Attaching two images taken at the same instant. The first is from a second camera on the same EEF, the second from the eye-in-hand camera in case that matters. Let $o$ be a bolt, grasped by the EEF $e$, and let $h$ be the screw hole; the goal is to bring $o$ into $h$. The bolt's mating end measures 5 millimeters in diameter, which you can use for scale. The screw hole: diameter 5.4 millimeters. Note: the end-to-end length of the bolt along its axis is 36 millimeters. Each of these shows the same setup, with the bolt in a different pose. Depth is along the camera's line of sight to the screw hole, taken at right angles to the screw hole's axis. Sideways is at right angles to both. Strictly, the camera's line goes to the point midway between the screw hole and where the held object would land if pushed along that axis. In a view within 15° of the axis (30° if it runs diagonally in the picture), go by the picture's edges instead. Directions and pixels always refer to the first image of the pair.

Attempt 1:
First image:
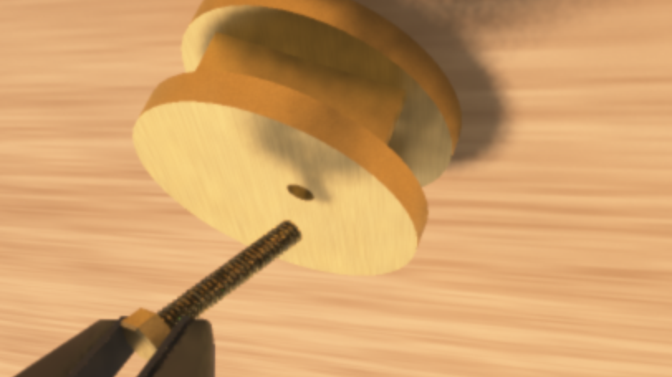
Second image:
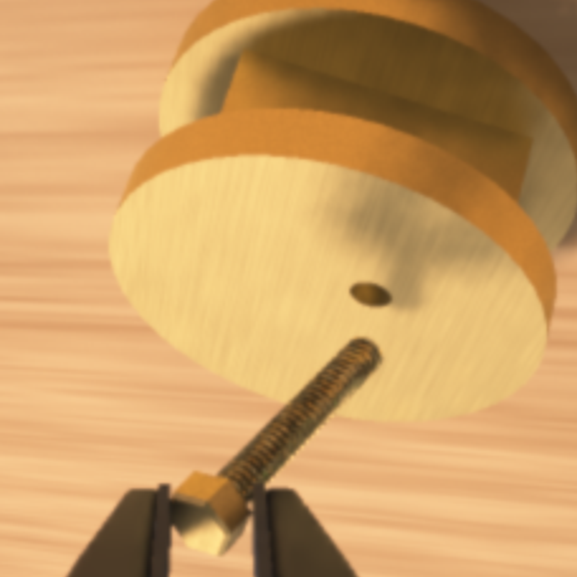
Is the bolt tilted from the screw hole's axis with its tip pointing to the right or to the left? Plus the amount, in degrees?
right, 25 deg

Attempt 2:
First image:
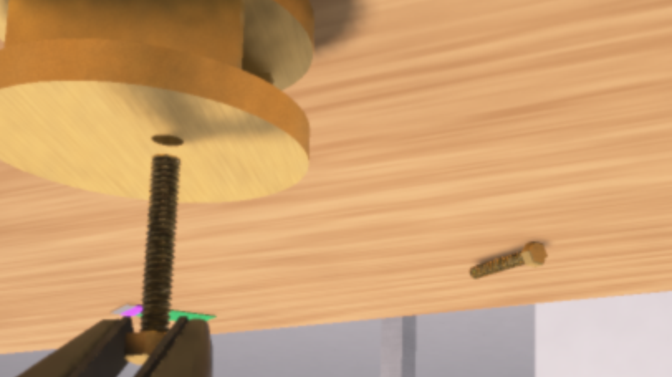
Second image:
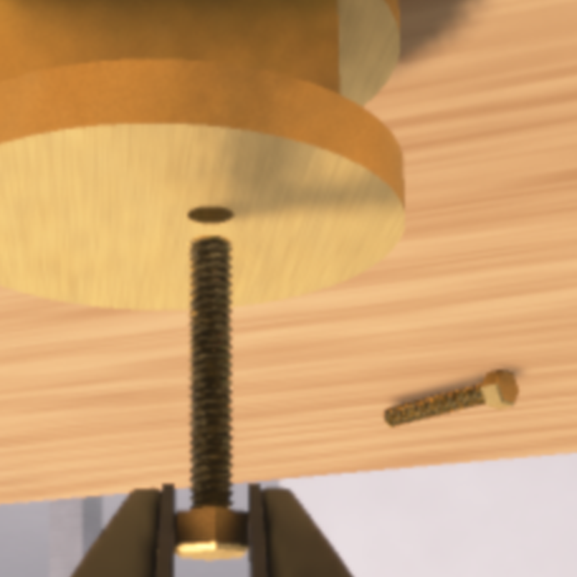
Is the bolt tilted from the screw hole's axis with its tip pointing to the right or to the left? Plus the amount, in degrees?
0 deg

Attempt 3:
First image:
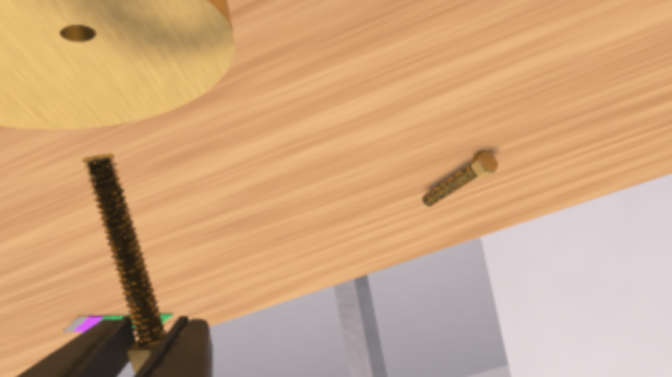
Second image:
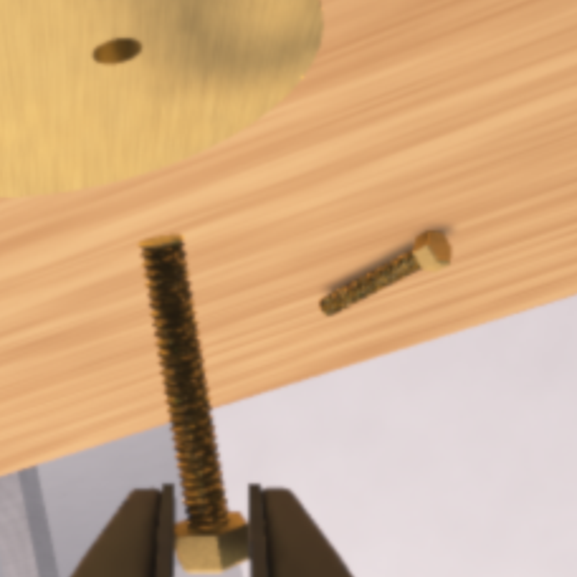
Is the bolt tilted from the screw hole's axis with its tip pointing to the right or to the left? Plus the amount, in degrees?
left, 8 deg

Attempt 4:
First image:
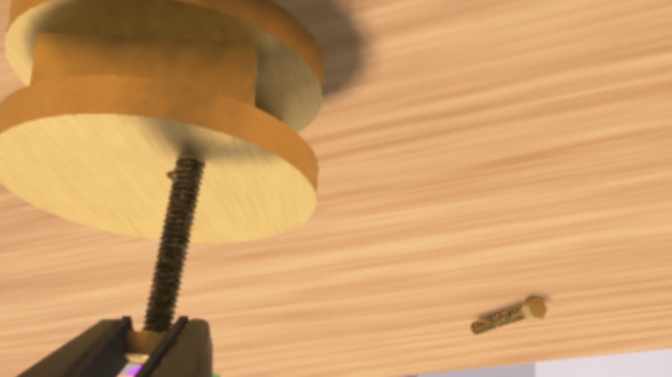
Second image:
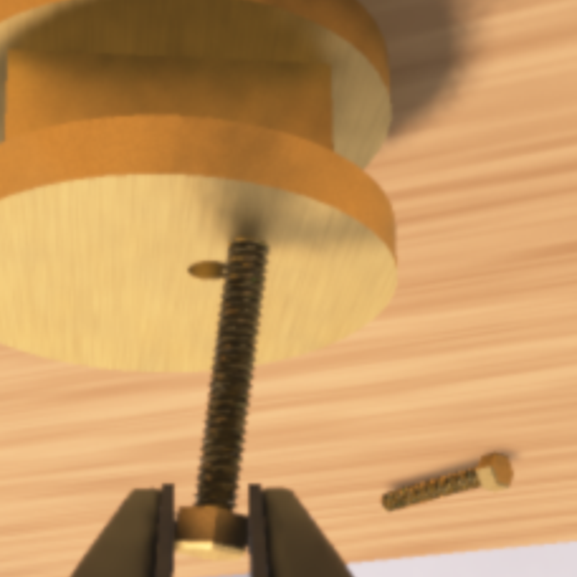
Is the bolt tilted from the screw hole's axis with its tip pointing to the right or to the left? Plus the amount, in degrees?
right, 5 deg
